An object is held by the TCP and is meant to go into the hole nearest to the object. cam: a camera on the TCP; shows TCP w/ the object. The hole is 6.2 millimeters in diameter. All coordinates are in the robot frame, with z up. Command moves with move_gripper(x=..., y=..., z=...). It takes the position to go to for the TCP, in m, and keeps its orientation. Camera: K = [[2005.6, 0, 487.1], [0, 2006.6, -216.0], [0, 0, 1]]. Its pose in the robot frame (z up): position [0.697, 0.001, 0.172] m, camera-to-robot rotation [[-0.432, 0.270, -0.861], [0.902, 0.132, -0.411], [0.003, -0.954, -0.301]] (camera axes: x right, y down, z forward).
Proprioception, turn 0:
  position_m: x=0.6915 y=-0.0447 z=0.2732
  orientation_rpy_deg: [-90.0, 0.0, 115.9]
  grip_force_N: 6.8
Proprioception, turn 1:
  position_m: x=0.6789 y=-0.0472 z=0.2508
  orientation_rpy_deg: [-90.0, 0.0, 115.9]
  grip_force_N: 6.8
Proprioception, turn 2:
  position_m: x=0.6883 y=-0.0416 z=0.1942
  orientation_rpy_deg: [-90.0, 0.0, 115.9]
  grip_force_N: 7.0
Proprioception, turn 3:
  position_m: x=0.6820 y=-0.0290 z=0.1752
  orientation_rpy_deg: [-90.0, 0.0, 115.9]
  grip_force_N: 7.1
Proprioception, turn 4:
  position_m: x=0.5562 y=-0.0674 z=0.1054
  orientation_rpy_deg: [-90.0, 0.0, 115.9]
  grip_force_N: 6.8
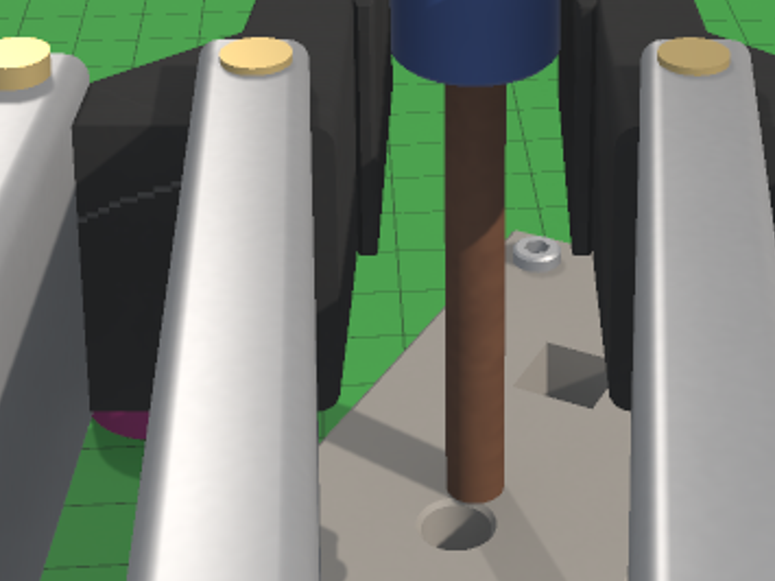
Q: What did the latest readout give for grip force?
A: 6.8 N
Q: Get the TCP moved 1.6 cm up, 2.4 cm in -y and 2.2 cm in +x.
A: move_gripper(x=0.5782, y=-0.0914, z=0.1214)
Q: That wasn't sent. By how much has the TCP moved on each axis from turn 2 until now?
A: x=-0.1321 y=-0.0258 z=-0.0888
